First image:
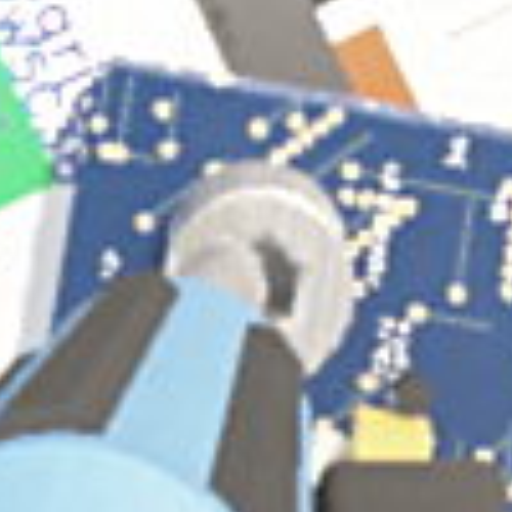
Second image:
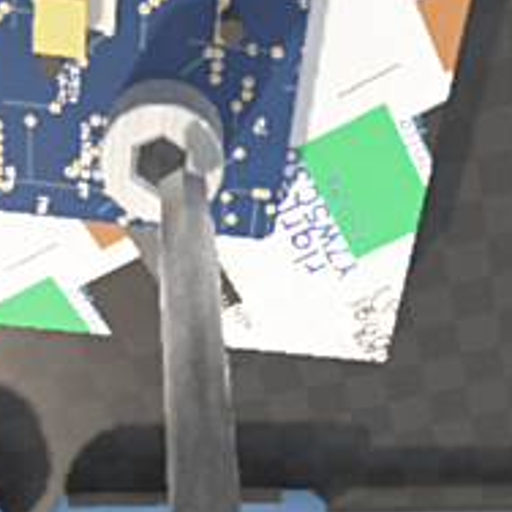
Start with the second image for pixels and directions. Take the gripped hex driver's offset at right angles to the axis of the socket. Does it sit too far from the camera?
Yes.

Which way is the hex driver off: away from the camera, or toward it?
away

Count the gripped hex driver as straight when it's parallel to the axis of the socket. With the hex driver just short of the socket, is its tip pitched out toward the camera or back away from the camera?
Out toward the camera

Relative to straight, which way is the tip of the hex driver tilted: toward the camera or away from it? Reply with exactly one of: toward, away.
toward

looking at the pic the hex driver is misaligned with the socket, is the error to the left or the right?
to the right

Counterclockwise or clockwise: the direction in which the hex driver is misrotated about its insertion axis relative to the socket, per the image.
counterclockwise

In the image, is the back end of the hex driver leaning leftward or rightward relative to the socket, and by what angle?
Rightward, 4°

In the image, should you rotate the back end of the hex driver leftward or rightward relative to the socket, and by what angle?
Leftward, 4°

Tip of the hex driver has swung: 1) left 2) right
1
